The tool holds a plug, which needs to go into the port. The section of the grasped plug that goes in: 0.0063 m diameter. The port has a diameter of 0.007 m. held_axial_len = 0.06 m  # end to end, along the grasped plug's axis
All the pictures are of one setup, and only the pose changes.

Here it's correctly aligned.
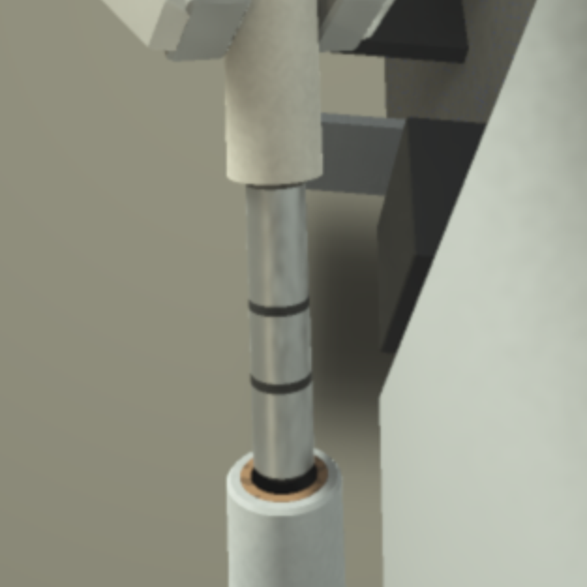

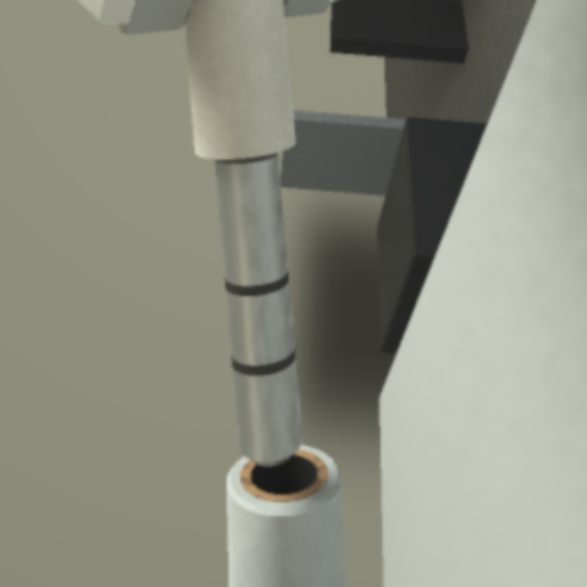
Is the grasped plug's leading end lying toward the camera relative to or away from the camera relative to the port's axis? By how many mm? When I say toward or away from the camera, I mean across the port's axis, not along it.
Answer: toward, 3.4 mm

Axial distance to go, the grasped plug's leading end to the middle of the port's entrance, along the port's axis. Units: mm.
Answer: 4.2 mm

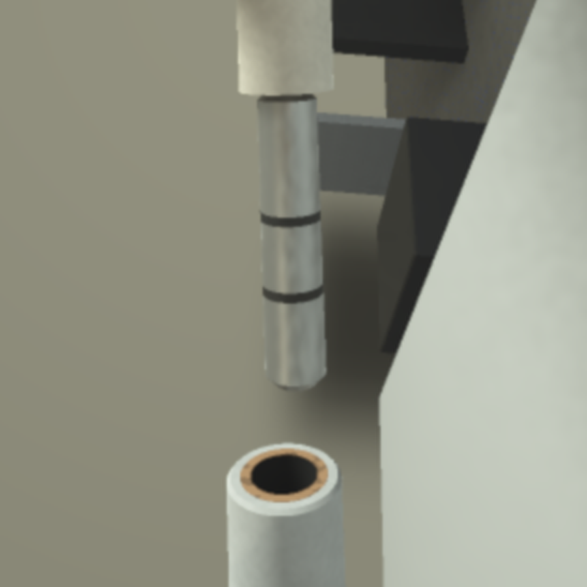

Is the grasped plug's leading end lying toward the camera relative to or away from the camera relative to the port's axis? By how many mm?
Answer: away, 0.2 mm

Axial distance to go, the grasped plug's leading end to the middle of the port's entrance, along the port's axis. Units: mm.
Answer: 9.2 mm

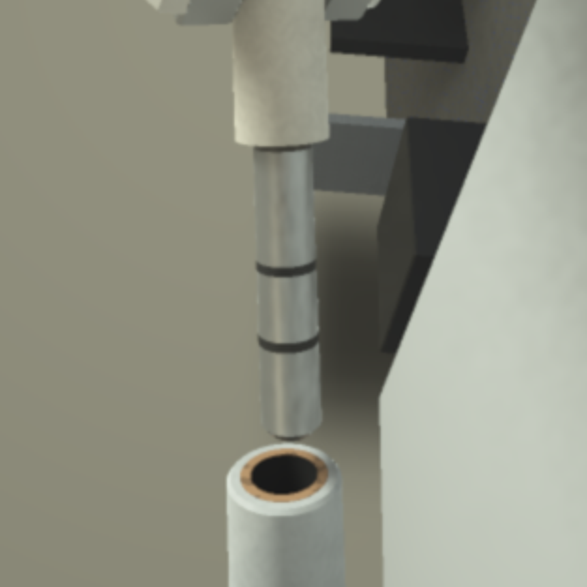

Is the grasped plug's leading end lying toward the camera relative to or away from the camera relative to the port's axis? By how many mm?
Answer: away, 0.8 mm

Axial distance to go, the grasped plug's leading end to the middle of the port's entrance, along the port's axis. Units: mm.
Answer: 4.0 mm

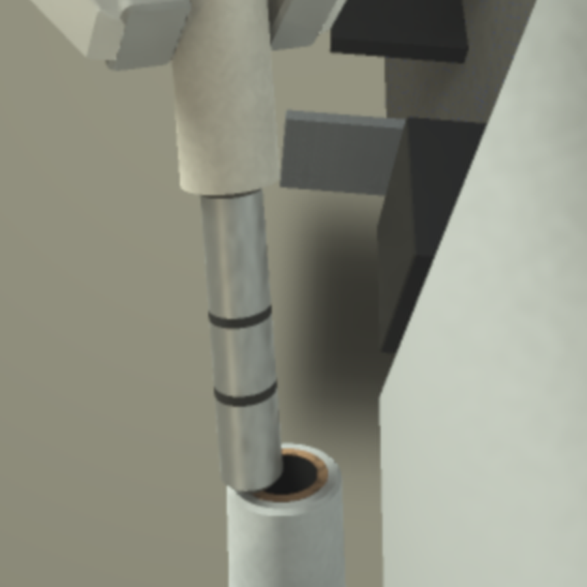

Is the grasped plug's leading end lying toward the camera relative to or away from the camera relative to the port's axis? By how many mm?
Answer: toward, 1.7 mm

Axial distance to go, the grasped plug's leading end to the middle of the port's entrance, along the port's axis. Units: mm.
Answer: 0.7 mm

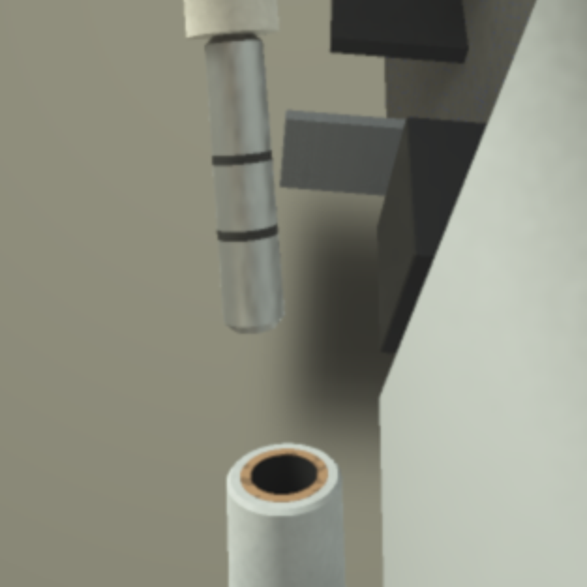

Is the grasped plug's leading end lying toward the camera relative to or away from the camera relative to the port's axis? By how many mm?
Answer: toward, 1.2 mm

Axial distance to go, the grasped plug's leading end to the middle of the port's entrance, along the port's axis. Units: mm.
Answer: 15.4 mm

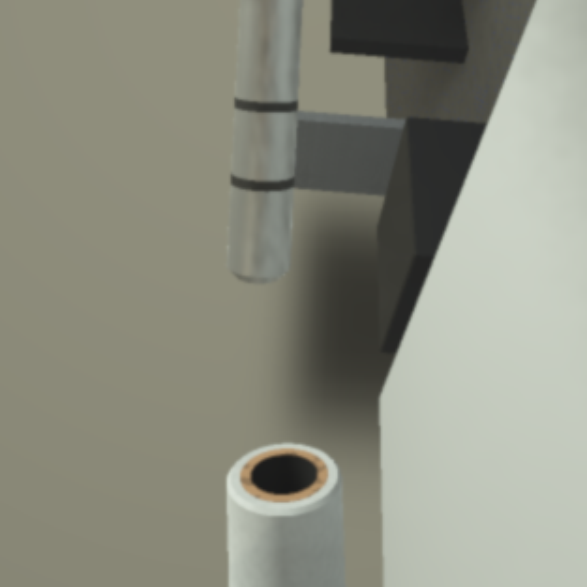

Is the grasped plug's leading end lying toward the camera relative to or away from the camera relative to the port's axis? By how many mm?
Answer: toward, 4.1 mm

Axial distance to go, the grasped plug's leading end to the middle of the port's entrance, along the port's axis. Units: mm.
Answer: 21.4 mm

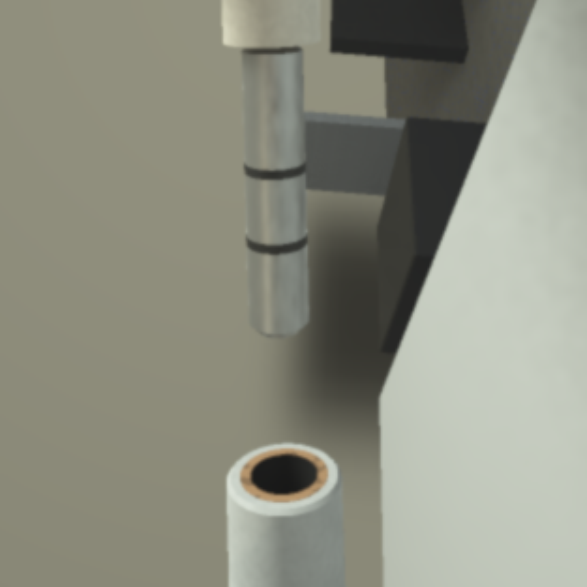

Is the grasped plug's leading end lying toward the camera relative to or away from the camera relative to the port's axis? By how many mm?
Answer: away, 0.1 mm

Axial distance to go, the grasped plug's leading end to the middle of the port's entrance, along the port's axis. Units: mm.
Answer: 14.6 mm
